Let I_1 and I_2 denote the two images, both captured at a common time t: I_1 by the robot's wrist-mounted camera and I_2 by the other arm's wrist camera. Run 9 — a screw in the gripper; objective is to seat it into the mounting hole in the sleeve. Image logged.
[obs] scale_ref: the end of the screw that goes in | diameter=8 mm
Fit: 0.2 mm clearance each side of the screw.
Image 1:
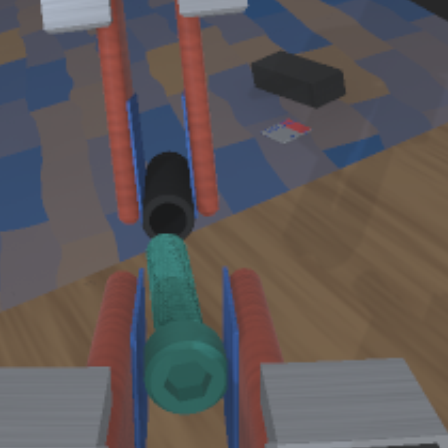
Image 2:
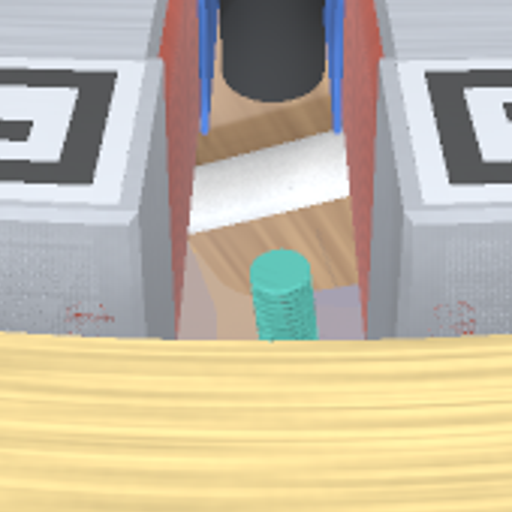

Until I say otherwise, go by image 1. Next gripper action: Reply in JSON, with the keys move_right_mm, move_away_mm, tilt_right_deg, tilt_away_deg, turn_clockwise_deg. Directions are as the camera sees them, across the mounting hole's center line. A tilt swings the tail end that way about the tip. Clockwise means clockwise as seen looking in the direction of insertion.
{"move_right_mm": 0.2, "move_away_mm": 4.9, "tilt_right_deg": -4, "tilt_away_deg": 0, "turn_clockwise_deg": 0}
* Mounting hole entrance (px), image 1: (168,220)
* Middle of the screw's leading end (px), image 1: (166,251)
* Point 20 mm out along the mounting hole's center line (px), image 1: (167,257)
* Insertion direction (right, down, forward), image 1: [0.00, -0.33, 0.94]
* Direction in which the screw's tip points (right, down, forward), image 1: [-0.07, -0.33, 0.94]
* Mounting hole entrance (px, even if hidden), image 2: (273,72)
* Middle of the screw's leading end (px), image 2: (279,269)
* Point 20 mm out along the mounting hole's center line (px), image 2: (275,195)
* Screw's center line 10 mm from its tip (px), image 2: (285,319)
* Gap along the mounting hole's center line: 2.85 cm
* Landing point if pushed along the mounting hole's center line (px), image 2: (277,98)
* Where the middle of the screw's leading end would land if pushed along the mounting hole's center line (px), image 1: (167,199)
